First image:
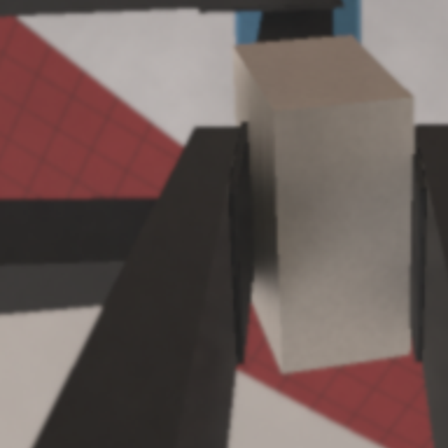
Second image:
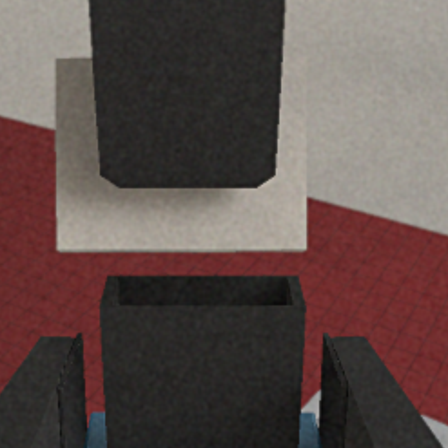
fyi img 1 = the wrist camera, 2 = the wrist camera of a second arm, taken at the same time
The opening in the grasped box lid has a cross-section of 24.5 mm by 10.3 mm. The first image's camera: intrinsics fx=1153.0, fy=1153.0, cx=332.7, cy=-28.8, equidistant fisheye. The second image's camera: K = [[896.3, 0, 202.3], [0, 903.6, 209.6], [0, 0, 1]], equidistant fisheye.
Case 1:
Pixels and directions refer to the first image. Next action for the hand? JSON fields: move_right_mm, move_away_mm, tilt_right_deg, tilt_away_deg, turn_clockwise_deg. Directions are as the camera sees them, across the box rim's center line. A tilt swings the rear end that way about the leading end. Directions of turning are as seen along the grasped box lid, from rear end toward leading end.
{"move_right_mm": 0.1, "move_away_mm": 2.3, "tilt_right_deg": -14, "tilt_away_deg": 1, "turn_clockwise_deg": 0}
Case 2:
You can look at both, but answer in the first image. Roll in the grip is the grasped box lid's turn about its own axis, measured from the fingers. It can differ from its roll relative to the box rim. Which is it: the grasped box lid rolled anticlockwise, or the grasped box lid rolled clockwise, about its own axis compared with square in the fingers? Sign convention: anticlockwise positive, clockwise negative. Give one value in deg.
0
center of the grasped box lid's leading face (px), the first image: [294, 158]
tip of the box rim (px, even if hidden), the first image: [295, 158]
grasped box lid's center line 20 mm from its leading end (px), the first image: [343, 236]
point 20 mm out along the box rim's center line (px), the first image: [291, 236]
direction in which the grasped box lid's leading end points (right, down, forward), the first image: [-0.26, -0.22, 0.94]
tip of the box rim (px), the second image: [202, 290]
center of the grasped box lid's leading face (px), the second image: [182, 245]
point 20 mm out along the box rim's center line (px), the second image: [202, 122]
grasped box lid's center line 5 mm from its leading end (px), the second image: [182, 201]
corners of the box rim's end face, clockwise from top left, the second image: [107, 275], [298, 275], [306, 306], [99, 306]
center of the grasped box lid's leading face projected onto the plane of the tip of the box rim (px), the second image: [183, 290]
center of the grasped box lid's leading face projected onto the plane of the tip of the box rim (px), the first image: [295, 139]
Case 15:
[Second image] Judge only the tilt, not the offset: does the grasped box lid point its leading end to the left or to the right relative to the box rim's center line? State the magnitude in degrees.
0°
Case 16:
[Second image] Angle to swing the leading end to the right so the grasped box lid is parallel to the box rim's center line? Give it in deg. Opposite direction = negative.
0
